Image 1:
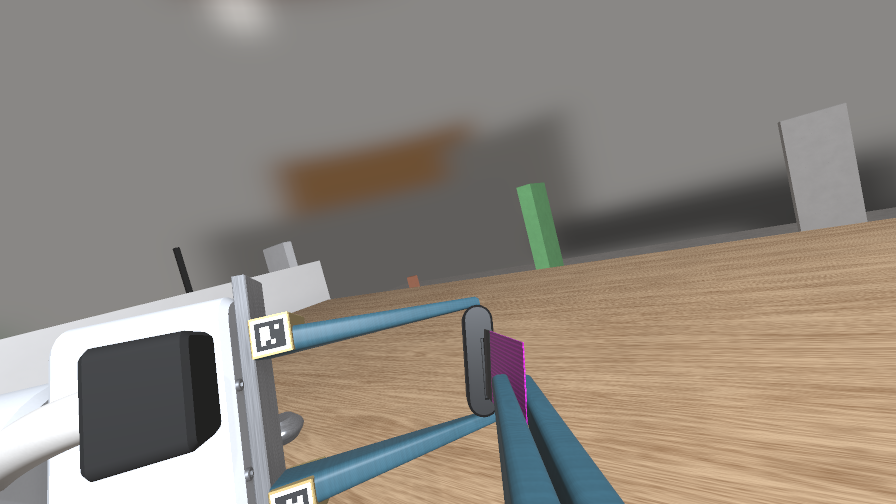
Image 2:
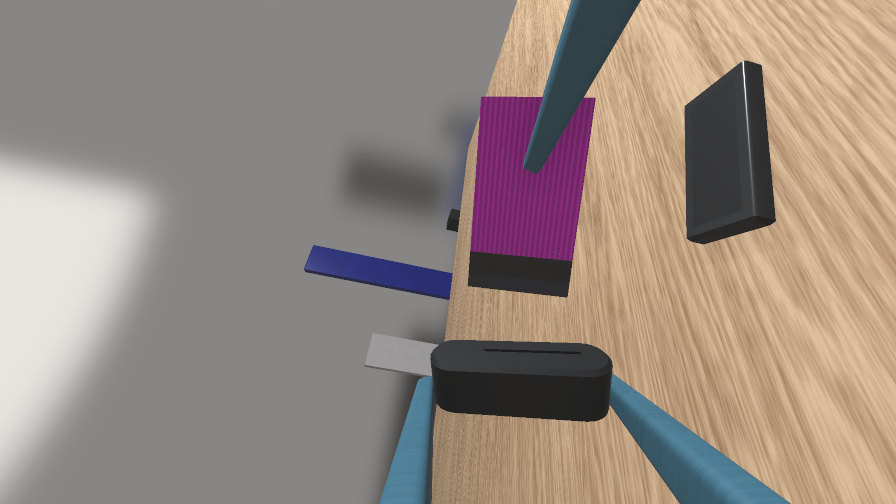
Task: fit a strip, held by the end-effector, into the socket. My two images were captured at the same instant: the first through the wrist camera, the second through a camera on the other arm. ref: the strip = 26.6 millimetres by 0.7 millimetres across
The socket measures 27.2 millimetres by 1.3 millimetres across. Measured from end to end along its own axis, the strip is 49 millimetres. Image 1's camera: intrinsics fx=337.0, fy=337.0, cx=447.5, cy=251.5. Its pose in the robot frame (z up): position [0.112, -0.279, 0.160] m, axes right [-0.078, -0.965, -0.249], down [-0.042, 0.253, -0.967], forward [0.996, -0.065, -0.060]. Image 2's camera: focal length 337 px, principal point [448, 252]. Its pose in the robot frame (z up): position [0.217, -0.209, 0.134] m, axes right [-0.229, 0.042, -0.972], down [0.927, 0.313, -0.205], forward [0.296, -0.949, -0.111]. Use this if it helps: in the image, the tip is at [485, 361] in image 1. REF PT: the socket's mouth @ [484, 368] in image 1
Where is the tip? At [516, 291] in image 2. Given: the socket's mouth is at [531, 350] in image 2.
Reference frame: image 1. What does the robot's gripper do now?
Tilt the strip's back end 7° left and 6° toward the top of the picture, pivoting on its tip. Move the strip 0.0015 m right and 0.0041 m toward the bottom of the picture. Then push it straight in.

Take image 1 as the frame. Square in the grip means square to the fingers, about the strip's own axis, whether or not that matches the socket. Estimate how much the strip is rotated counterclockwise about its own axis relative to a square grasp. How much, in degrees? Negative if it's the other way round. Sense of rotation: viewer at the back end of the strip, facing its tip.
0
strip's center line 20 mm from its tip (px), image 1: [498, 371]
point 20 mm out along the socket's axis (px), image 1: [489, 372]
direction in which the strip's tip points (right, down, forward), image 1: [-0.11, 0.15, 0.98]
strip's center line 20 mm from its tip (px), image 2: [523, 218]
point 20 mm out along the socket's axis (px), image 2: [531, 288]
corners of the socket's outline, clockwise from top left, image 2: [485, 348], [580, 350], [581, 353], [485, 350]
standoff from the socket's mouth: 0.0197 m
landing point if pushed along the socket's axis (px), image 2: [517, 352]
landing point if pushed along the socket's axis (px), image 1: [481, 359]
